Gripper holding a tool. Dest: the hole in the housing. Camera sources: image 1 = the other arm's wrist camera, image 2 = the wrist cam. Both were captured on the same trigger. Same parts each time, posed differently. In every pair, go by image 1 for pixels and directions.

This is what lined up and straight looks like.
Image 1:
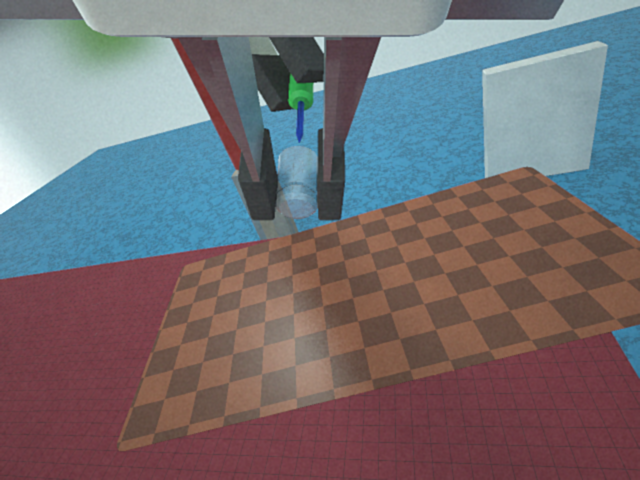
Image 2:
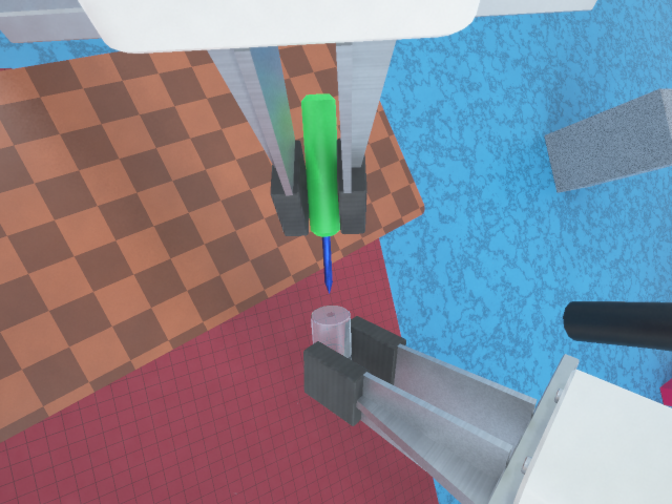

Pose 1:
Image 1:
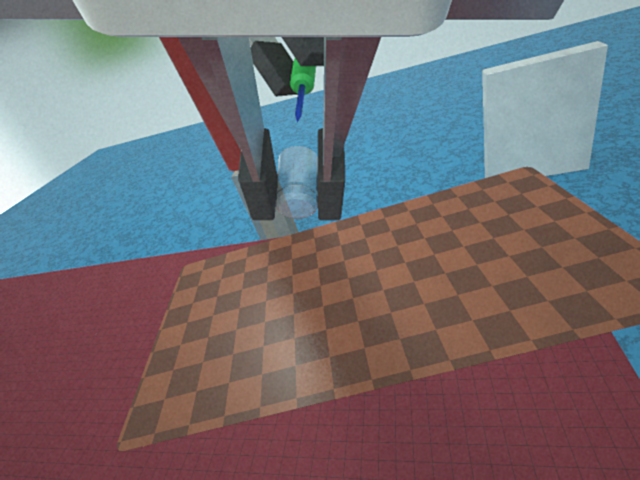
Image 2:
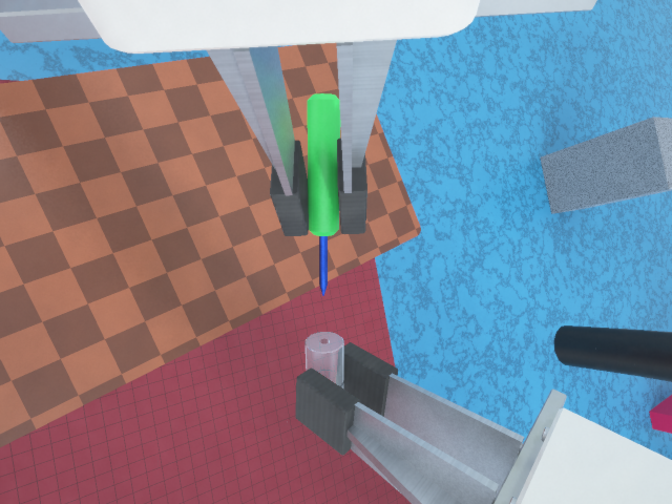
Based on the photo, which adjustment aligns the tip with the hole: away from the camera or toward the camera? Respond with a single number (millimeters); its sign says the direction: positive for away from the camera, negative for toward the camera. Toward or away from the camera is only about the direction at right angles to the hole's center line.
1
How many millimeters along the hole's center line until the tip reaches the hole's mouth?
23 mm

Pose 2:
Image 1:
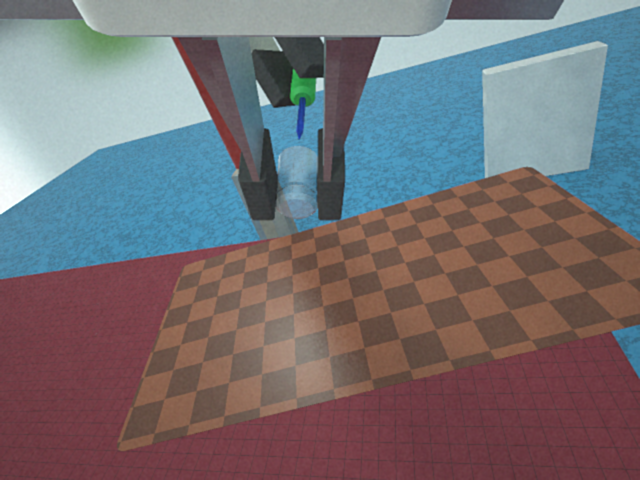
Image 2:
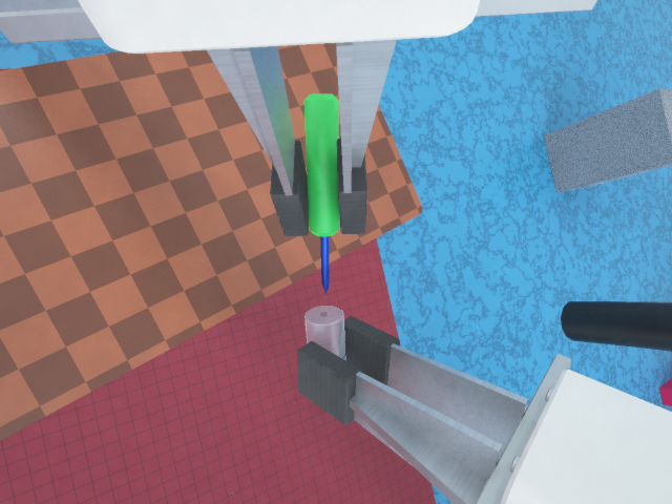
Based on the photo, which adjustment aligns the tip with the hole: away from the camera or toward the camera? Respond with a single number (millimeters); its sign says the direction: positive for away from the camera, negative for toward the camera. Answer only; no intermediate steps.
2
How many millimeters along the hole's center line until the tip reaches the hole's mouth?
11 mm

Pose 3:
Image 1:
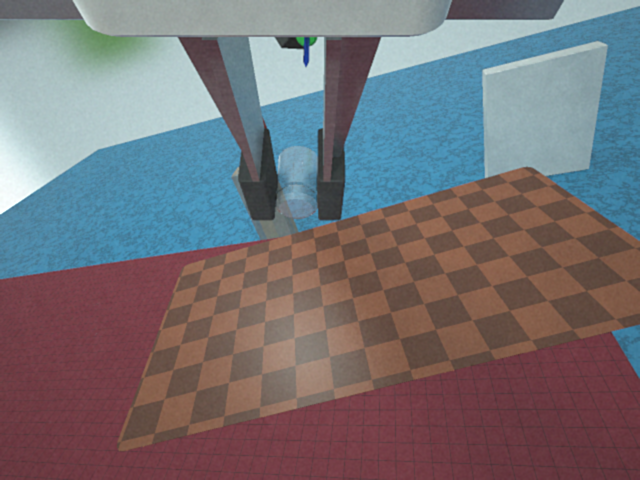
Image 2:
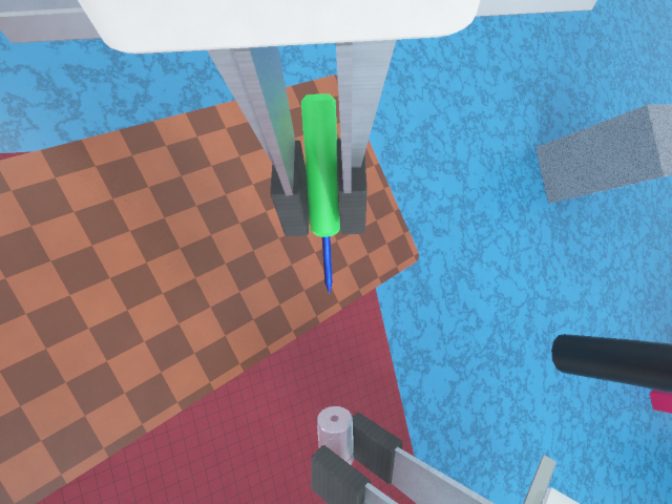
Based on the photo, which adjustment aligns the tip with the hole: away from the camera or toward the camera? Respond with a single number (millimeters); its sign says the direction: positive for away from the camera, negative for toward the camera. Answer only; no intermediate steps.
0
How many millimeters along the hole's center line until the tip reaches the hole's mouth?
67 mm
